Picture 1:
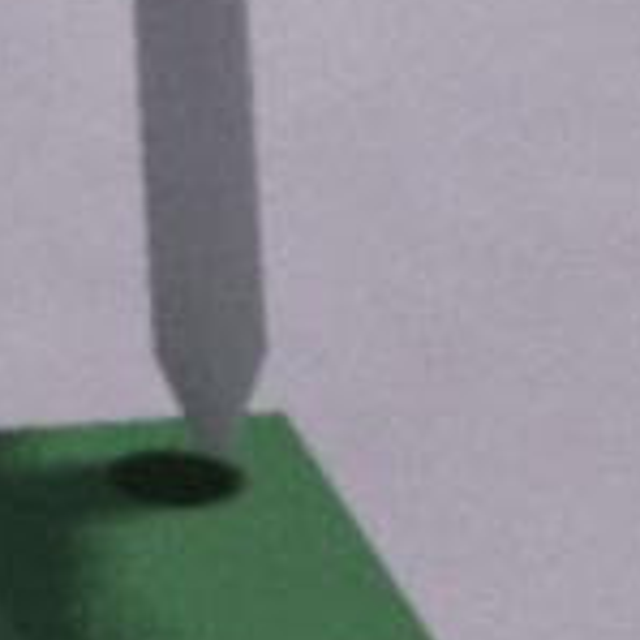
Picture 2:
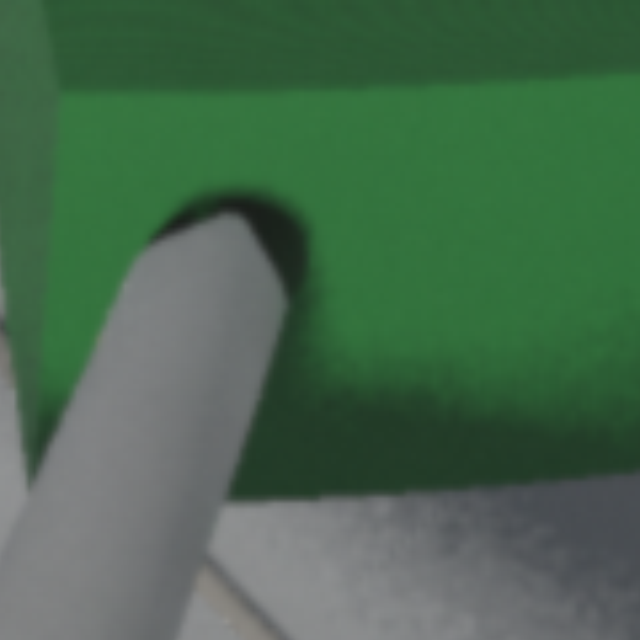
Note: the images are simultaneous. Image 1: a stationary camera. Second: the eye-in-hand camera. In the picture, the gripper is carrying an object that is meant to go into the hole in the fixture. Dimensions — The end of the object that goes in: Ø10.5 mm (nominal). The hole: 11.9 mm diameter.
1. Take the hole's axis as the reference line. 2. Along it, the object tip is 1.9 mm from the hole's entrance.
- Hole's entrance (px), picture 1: [170, 477]
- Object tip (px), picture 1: [216, 454]
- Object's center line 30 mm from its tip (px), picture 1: [197, 128]
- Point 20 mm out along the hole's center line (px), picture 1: [181, 278]
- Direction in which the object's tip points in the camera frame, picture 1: [0.06, 1.00, 0.03]
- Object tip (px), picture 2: [229, 230]
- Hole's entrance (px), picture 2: [224, 267]
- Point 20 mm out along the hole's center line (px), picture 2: [271, 423]
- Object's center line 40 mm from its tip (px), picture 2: [96, 575]
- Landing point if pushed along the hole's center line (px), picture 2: [225, 217]
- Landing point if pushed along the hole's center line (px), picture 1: [215, 473]

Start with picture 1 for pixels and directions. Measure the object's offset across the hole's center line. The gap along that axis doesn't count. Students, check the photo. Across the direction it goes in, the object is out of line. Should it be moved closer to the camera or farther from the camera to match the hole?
Closer

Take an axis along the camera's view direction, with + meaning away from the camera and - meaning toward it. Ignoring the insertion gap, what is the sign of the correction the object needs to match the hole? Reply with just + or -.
-

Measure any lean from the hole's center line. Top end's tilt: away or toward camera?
away

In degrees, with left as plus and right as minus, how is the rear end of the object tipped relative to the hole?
+6°

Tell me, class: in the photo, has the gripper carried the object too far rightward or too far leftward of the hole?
It has carried it too far rightward.

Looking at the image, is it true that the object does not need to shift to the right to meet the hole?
Yes
